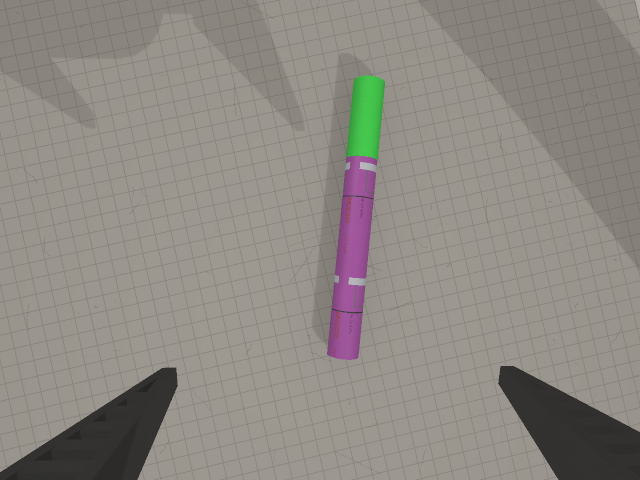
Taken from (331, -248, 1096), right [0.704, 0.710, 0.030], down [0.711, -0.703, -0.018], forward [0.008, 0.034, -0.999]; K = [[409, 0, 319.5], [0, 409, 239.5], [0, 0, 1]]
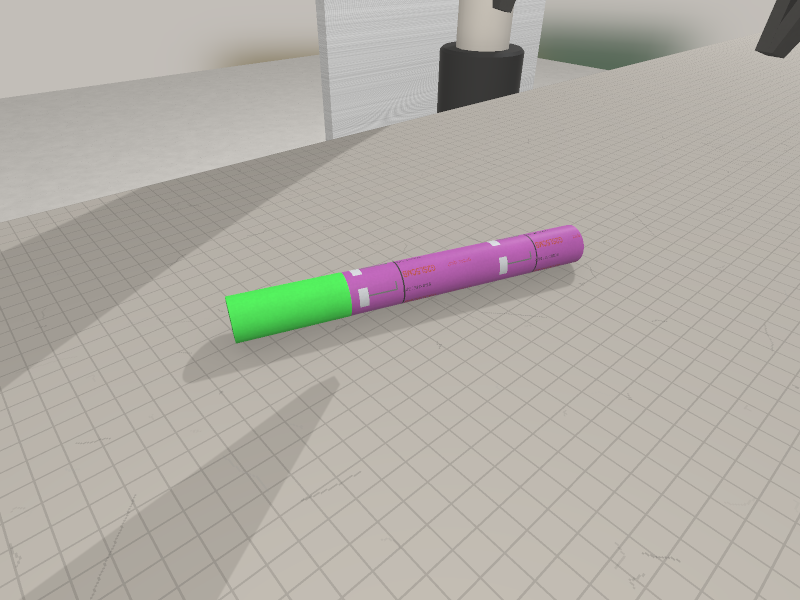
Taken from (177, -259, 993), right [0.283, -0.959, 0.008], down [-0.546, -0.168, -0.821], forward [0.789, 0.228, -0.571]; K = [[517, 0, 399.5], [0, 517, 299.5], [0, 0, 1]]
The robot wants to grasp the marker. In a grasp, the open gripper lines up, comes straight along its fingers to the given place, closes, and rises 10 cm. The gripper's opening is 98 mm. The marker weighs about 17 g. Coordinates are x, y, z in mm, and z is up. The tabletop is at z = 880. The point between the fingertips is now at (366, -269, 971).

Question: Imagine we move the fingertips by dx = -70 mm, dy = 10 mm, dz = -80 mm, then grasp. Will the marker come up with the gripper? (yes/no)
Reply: no

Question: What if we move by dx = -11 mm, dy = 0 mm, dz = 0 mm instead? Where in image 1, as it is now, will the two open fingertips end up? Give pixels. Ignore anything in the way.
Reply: (150, 349) and (473, 348)

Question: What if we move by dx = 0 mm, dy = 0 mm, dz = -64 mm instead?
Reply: (221, 332) and (434, 331)

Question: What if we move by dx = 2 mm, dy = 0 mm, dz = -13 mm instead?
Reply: (194, 369) and (485, 367)

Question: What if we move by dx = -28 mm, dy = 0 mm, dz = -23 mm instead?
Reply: (142, 300) and (416, 300)

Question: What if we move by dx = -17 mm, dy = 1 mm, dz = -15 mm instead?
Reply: (157, 324) and (445, 323)

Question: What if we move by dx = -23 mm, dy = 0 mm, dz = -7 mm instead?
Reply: (133, 319) and (440, 318)

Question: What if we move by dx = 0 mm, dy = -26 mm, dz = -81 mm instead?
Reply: (191, 361) and (388, 361)

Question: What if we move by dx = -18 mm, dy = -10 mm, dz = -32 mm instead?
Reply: (152, 334) and (409, 333)
